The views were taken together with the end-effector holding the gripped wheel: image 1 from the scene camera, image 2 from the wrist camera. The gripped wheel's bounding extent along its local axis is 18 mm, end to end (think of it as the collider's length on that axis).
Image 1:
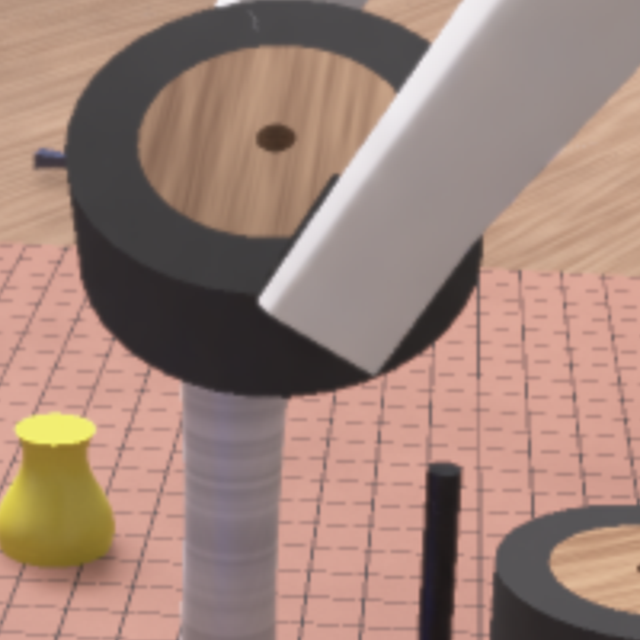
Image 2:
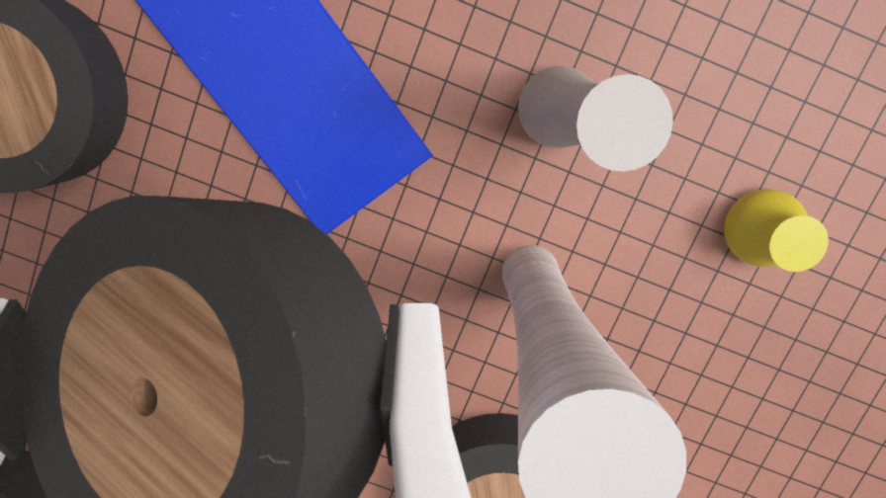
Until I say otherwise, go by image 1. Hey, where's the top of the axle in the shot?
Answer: [444, 468]
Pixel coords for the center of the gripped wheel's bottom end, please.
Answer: [280, 248]
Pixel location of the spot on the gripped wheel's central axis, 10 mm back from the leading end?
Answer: [277, 189]
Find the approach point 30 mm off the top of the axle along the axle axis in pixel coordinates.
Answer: [458, 237]
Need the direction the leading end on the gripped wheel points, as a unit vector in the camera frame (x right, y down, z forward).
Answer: [0.03, 0.67, 0.74]
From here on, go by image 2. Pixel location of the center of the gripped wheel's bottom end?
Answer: [249, 370]
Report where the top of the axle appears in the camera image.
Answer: [253, 407]
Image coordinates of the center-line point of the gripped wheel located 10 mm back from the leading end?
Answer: [196, 383]
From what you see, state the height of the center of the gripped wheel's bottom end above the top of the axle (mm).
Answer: 27
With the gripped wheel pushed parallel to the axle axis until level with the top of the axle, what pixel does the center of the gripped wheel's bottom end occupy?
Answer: [293, 310]
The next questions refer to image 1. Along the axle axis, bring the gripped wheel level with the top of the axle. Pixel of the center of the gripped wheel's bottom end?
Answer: [273, 455]
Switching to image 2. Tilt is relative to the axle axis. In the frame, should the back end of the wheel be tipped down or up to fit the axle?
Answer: down
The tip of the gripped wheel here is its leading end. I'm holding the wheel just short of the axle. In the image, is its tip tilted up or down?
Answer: Down
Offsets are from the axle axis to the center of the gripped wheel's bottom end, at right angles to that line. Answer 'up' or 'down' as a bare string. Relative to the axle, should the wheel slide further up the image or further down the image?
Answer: down
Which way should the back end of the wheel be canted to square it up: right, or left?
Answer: It should be canted right.
